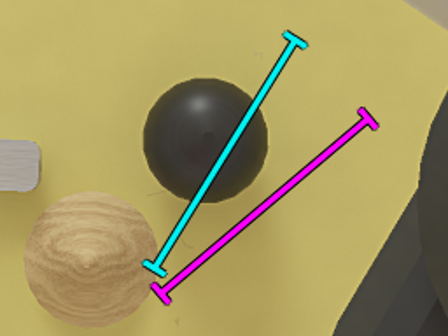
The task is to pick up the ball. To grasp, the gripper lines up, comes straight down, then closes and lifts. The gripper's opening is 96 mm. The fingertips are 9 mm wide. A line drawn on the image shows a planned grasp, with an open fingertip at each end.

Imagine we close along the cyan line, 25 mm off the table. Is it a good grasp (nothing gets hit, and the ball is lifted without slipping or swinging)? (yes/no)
yes
